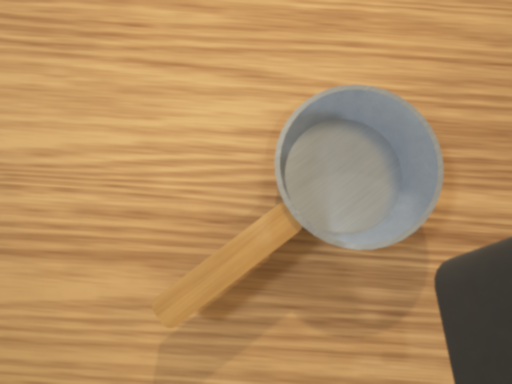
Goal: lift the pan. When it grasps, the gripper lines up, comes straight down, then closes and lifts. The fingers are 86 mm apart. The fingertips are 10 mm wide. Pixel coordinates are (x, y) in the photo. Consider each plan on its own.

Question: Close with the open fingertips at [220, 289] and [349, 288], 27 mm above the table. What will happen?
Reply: A finger hits the pan on the way in.

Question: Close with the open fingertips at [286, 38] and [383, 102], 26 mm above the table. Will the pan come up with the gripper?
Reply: No.
